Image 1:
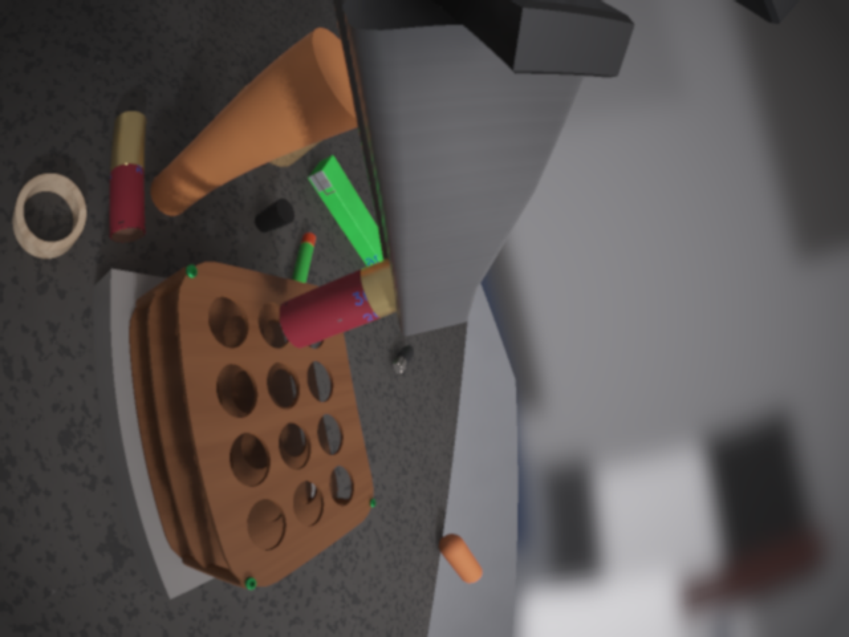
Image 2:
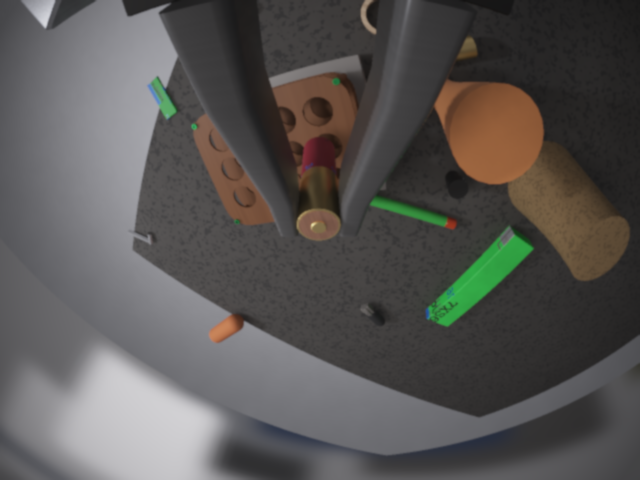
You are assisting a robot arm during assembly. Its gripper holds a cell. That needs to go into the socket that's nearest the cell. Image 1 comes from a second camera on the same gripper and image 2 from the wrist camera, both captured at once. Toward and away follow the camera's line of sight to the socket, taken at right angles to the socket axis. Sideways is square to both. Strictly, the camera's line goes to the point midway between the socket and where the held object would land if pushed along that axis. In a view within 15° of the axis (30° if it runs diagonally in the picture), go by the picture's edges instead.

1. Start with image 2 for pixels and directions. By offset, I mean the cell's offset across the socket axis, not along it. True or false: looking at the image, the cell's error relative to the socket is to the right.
False

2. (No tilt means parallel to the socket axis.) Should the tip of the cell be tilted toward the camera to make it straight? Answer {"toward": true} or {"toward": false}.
{"toward": false}

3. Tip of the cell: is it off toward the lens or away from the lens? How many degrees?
Toward the lens, 3.6°

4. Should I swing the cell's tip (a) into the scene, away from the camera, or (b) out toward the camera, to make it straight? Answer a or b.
a

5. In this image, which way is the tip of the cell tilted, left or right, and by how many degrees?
Left, 12.9 degrees

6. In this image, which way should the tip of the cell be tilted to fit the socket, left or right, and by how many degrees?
Right, 12.9 degrees
